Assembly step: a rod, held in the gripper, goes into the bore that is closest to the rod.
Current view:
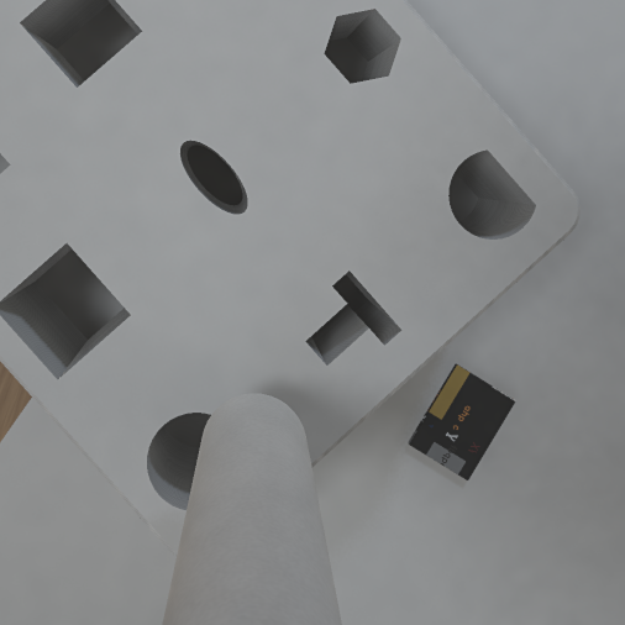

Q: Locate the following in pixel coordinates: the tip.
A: (254, 446)
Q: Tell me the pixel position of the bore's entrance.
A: (196, 461)
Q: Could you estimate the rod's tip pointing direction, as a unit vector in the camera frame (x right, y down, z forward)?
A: [0.00, 0.03, 1.00]
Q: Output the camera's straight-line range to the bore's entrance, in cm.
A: 24.1 cm
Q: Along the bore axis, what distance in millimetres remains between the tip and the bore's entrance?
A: 19.7 mm
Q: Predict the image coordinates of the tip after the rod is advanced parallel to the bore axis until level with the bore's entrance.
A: (251, 422)
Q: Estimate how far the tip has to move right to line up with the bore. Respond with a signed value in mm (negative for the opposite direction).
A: -14.8
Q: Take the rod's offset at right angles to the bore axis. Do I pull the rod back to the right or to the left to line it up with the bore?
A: left
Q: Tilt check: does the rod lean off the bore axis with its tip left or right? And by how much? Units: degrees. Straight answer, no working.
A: Right, 3°
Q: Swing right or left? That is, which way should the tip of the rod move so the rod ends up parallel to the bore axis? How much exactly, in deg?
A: Left, 3°
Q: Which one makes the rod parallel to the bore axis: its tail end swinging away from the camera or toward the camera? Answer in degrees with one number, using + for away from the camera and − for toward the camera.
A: 1
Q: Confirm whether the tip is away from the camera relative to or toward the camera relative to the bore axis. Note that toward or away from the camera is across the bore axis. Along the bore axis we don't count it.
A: Toward
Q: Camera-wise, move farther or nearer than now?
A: Farther
